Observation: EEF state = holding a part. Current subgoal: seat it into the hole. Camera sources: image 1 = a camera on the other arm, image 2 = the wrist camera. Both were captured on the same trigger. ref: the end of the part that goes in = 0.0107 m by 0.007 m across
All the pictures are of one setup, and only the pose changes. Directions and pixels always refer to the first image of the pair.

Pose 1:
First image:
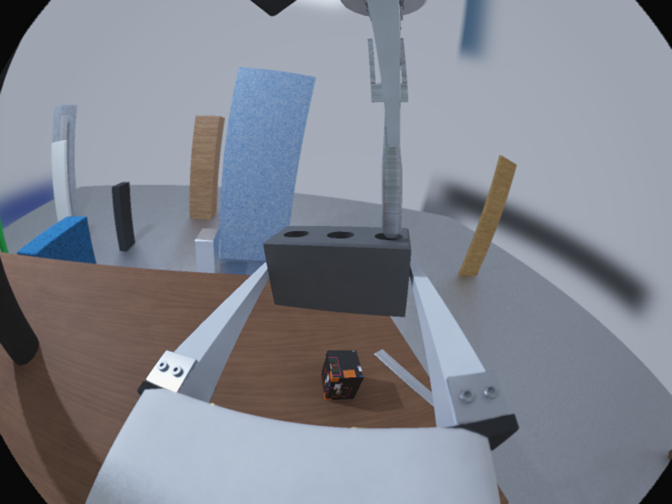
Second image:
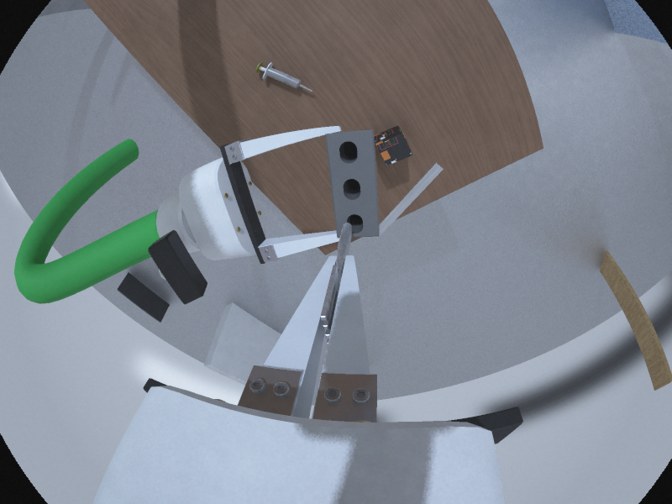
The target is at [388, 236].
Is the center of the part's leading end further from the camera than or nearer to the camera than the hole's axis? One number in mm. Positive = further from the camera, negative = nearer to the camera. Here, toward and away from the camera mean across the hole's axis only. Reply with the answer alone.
-6
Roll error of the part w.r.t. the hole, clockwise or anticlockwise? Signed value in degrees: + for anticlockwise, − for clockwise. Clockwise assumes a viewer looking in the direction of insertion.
+1
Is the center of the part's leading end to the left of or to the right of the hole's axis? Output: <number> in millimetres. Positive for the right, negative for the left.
+1
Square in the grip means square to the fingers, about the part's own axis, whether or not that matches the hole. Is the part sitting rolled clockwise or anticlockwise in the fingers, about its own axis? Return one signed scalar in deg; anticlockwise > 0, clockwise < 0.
+2
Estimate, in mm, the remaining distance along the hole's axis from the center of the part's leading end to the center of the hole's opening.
2 mm

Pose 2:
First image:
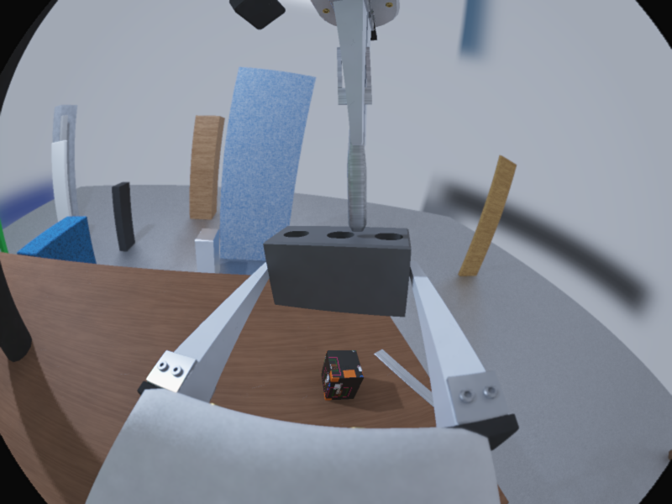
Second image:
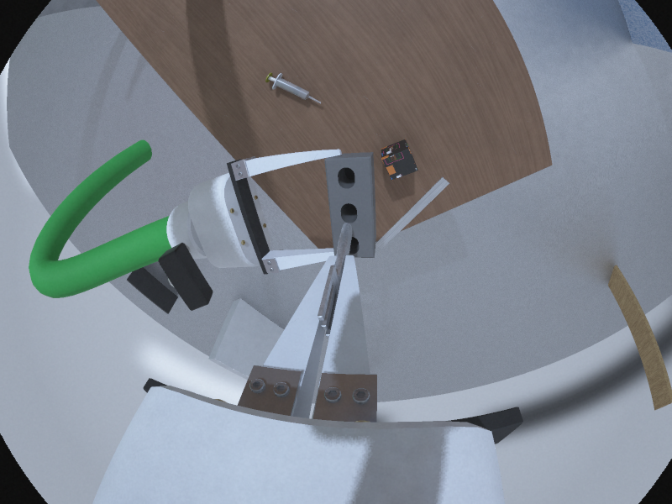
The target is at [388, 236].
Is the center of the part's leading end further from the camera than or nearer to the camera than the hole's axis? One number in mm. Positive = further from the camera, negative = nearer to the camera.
+1
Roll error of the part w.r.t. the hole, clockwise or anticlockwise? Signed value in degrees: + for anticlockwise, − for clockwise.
+10
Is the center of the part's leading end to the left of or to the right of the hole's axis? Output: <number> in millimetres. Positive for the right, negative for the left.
-18
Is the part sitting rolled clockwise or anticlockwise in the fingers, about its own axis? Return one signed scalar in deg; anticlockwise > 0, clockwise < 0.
+10
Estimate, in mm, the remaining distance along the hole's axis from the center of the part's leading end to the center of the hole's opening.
3 mm

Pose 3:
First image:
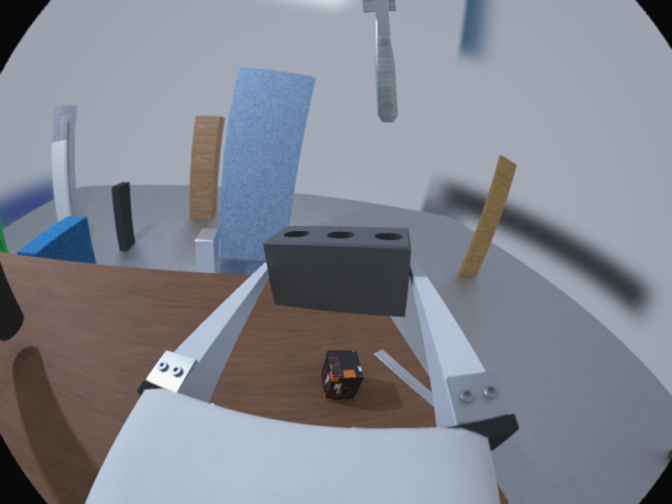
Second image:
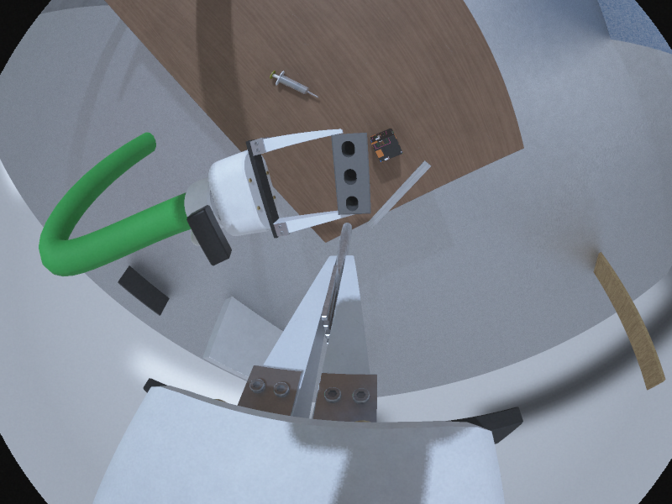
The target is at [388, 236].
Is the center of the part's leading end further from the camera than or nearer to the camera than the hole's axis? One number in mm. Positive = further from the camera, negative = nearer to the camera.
+1
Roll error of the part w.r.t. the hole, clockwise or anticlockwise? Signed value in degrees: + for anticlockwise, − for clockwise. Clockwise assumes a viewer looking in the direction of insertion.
0
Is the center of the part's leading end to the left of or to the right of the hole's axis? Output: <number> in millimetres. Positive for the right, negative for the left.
0
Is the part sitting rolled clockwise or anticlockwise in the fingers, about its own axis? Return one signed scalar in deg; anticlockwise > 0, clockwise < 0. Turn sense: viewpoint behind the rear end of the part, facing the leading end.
0
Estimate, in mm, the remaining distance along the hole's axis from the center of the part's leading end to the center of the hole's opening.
64 mm
